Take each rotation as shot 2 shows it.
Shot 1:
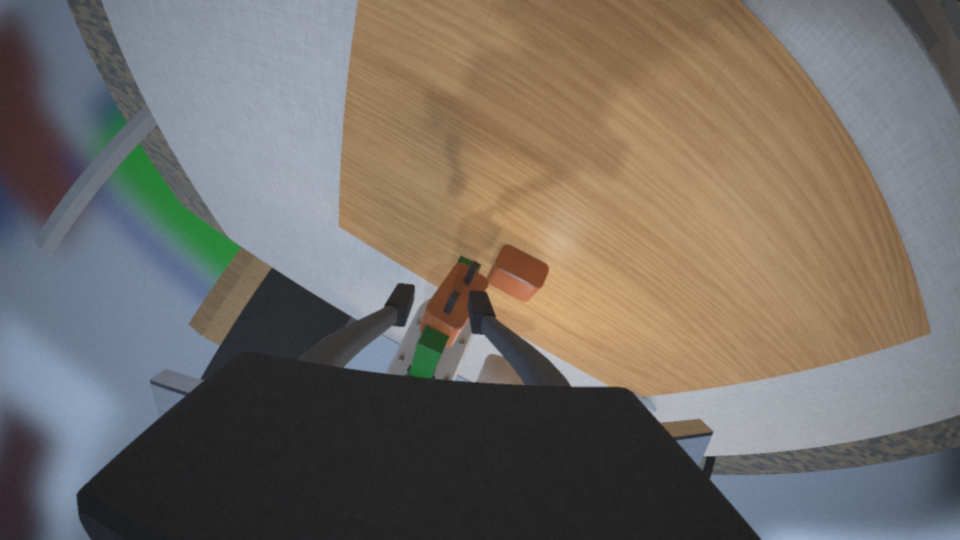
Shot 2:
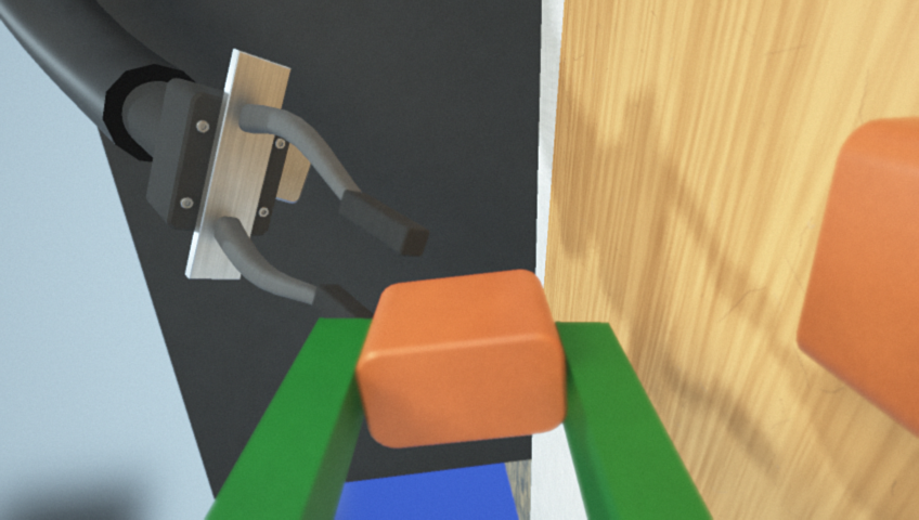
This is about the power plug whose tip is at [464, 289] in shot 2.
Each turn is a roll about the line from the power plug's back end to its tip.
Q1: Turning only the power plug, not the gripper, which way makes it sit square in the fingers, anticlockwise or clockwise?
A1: clockwise
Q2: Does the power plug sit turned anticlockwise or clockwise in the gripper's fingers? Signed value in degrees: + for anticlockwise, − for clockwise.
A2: 8
